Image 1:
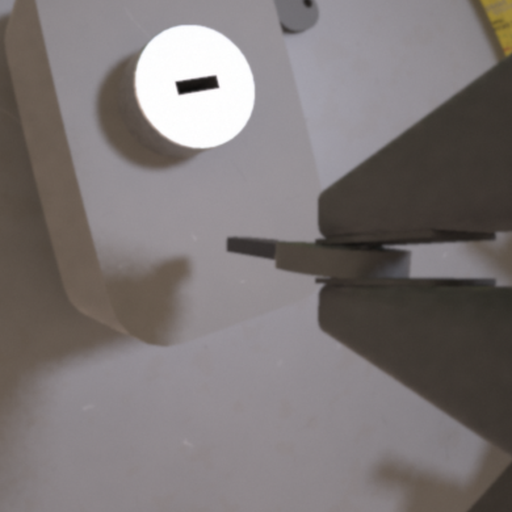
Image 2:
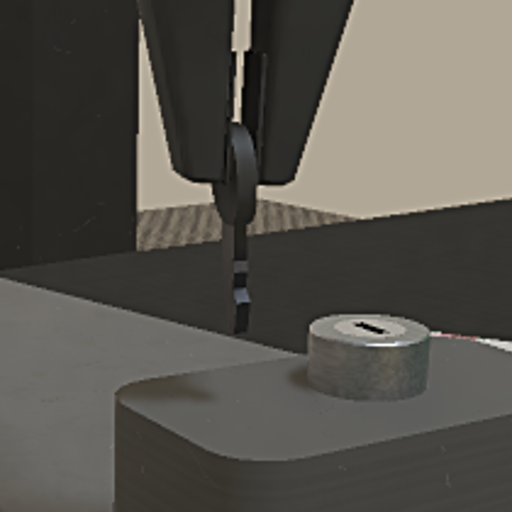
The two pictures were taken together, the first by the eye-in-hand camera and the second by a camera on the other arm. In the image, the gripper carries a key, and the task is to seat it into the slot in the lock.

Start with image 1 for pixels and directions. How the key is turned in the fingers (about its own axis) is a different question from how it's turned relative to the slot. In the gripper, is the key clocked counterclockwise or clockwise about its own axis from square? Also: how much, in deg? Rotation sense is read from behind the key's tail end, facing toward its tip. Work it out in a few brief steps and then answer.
Across its tip, its midline runs from (239, 250) to (240, 236)
Square in the fingers, that would run from (239, 250) to (240, 236)
So it's rolled about 0°
So: 0°

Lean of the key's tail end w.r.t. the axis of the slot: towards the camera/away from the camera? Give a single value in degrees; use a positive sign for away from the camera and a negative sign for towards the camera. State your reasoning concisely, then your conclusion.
Tip at (239, 243)
30 mm back along its center line: (341, 258)
If it were straight, that would be at (336, 242)
The difference has a component of 1.2 px away from the camera
At about 5.74 px/mm, that's 1.2 / 5.74 = 0.2 mm
Its tail end leans asin(0.2 / 30) = 0° that way
So: 0

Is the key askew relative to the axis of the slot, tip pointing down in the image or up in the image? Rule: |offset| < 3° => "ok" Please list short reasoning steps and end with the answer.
Tip at (239, 243)
30 mm back along its center line: (341, 258)
If it were straight, that would be at (336, 242)
The difference has a component of 17.4 px down in the image
At about 6.88 px/mm, that's 17.4 / 6.88 = 2.5 mm
Its tail end leans asin(2.5 / 30) = 5° that way, so its tip points up in the image
So: Up

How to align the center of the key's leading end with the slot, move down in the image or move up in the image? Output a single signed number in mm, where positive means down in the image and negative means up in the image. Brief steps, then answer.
Tip at (239, 243), slot at (197, 84)
Gap along the axis ≈ 2.8 mm
Pushed straight in, it lands at (232, 243)
Its miss has a component of 163.3 px down in the image
Scale that way ≈ 5.28 px/mm
Offset = 163.3 / 5.28 = 30.9 mm
So: -30.9

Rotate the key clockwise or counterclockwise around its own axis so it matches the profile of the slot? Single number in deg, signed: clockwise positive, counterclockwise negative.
-16

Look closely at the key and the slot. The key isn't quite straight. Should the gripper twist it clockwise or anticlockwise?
anticlockwise
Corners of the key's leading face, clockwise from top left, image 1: (233, 236), (246, 236), (245, 250), (233, 250)
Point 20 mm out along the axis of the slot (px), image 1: (247, 54)
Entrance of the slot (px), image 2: (370, 328)
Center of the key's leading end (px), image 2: (238, 331)
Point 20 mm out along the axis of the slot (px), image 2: (375, 232)
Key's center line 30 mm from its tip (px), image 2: (232, 175)
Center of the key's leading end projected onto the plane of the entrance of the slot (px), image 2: (238, 345)
